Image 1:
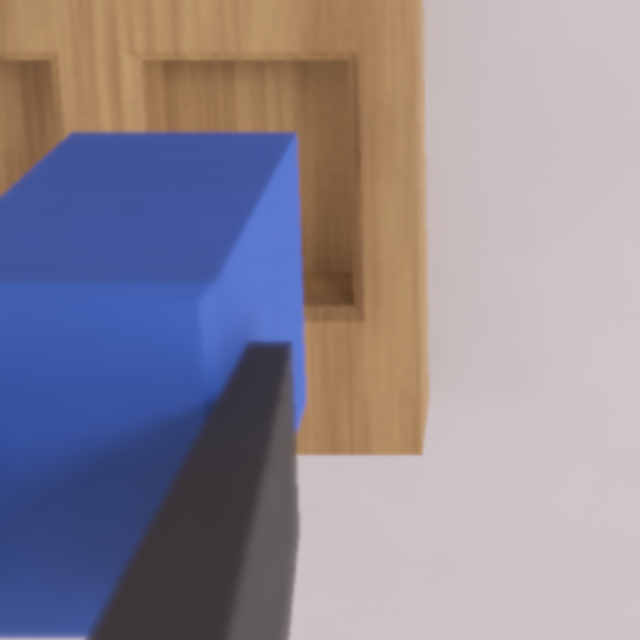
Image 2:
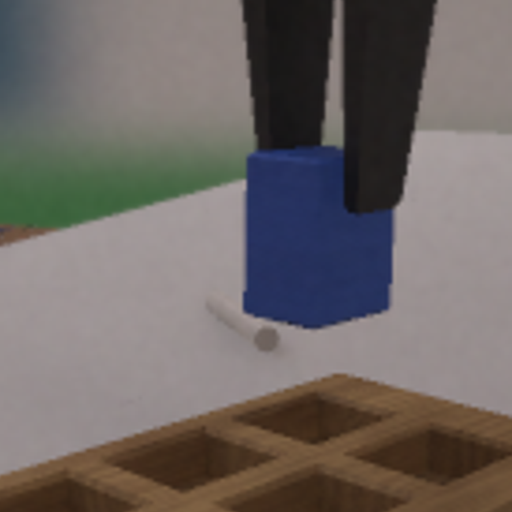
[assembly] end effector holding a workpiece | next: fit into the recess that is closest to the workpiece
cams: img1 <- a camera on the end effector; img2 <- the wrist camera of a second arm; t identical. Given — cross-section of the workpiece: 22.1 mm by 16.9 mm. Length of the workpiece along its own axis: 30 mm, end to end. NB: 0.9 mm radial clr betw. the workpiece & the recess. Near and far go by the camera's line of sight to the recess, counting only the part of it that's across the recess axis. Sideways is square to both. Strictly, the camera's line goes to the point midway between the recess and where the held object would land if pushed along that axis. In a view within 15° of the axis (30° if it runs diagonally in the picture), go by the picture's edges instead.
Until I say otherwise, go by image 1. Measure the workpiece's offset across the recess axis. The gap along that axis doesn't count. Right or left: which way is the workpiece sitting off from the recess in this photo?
left
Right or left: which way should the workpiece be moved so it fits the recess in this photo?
right
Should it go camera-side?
No.
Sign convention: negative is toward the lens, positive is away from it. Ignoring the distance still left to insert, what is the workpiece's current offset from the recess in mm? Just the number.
-1
